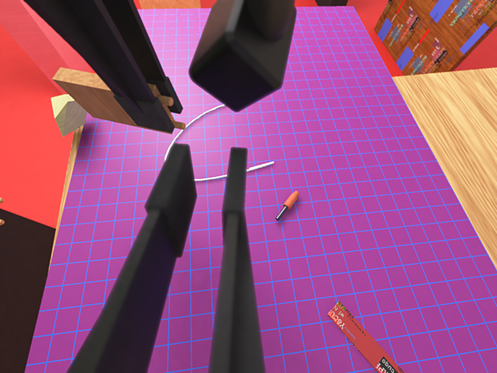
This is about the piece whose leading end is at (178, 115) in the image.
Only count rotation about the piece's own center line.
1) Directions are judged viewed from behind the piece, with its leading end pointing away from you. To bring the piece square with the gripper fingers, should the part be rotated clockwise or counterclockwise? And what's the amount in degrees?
0°
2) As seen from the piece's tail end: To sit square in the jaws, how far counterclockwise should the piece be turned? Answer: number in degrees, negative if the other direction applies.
0
